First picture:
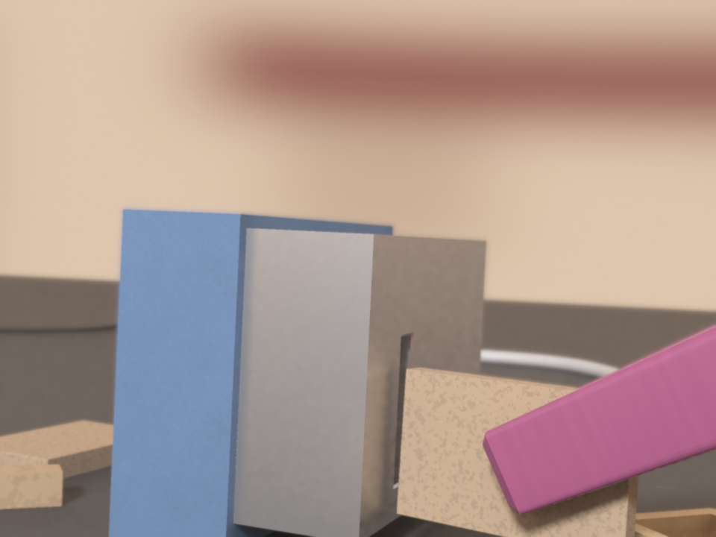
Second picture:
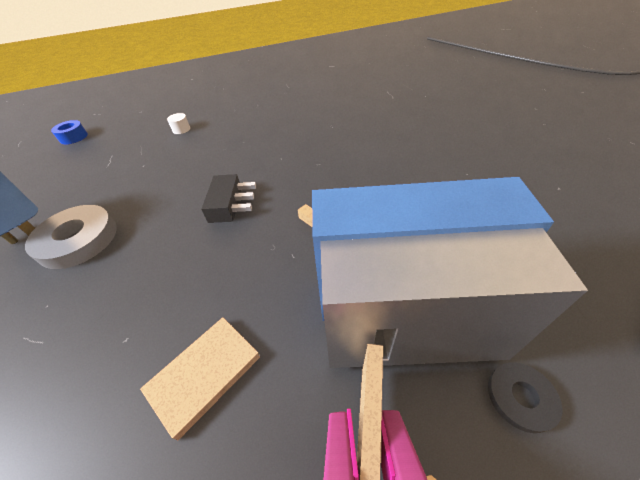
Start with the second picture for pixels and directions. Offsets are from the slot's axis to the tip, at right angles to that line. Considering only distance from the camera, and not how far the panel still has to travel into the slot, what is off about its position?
It is too far from the camera
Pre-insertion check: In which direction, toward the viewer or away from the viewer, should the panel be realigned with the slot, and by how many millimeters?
Toward the viewer, 4.4 mm
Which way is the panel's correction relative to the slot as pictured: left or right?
Right
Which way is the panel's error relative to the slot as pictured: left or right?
Left
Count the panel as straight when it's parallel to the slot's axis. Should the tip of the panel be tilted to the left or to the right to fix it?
The tip should be tilted to the left.
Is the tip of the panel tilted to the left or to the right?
The tip is tilted to the right.
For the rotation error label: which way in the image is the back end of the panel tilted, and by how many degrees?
Left, 11°
